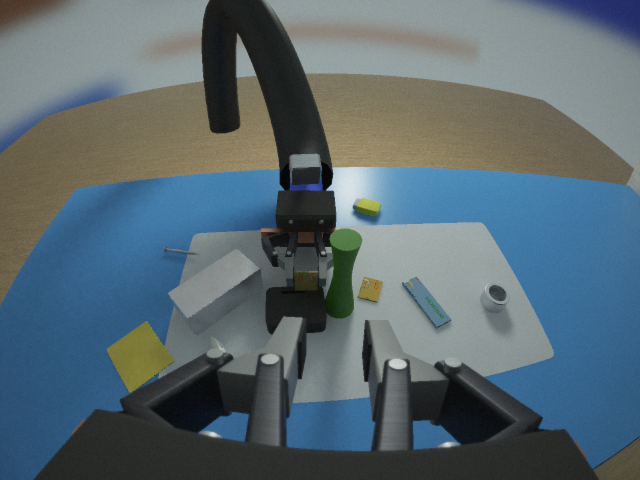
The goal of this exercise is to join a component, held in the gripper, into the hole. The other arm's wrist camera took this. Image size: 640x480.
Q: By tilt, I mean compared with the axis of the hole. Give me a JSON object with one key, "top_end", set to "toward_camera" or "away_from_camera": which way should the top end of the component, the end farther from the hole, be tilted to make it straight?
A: {"top_end": "away_from_camera"}
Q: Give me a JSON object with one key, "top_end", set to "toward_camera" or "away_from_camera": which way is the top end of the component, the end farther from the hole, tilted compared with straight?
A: {"top_end": "toward_camera"}
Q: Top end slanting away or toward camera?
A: toward
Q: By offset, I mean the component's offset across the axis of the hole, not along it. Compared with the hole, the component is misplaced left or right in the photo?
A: Right
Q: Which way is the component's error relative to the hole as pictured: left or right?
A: Right
